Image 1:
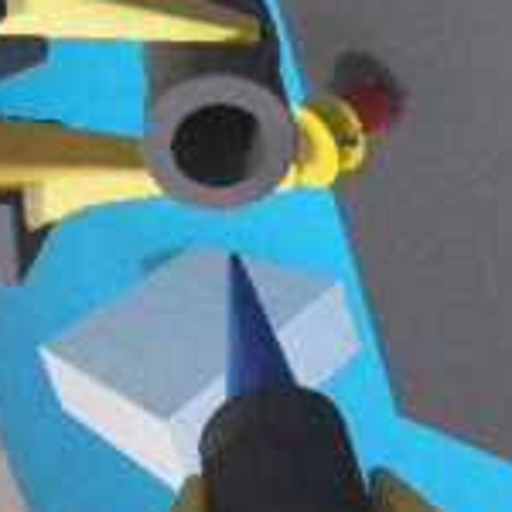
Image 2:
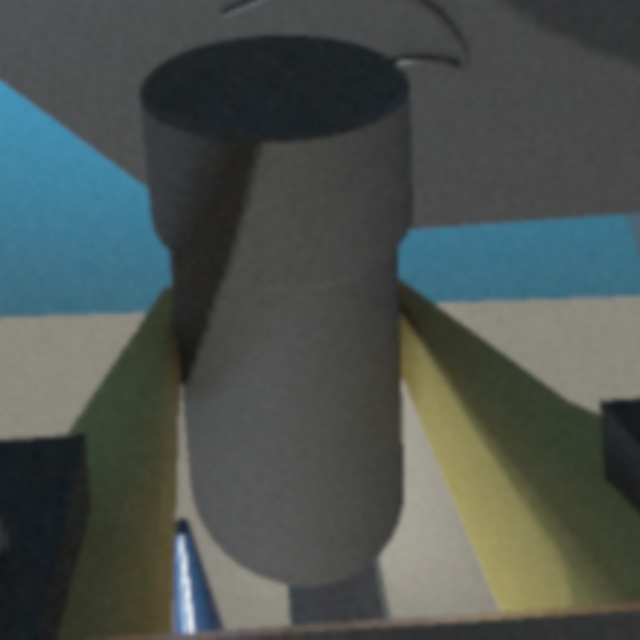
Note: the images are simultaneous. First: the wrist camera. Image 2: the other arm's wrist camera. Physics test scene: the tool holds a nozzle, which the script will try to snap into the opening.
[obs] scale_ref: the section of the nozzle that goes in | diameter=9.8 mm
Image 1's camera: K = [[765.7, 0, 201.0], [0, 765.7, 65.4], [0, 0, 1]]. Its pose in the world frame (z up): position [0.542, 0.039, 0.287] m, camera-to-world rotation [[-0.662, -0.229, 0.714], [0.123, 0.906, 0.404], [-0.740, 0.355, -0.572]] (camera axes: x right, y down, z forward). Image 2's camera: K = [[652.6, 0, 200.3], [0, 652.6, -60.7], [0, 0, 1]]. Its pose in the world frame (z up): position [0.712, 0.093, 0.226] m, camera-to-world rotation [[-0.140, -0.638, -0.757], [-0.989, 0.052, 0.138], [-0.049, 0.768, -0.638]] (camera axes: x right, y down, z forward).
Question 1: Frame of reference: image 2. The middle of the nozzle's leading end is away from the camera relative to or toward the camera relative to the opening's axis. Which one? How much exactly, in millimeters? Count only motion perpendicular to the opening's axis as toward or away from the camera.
2.1 mm away

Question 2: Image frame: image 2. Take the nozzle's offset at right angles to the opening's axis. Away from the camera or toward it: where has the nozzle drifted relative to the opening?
Away from it

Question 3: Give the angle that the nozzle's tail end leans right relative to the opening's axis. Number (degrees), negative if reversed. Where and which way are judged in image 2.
2

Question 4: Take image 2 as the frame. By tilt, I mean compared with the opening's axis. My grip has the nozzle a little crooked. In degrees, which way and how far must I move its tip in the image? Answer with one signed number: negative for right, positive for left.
-2°

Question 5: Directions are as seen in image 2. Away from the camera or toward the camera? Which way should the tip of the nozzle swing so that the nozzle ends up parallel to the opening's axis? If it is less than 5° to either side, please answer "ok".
ok
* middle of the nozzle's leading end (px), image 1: (233, 258)
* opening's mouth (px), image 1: (219, 146)
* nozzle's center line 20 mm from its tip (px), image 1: (255, 358)
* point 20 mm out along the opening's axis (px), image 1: (227, 227)
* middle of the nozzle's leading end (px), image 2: (182, 527)
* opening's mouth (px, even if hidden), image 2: (294, 469)
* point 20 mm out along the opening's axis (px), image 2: (303, 615)
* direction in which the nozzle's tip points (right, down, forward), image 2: [-0.11, -0.97, -0.23]
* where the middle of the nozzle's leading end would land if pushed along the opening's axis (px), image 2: (176, 461)
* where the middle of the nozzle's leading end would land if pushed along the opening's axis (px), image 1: (230, 221)

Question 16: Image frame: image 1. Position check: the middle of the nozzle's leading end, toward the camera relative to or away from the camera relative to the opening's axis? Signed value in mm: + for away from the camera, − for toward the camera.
13.4
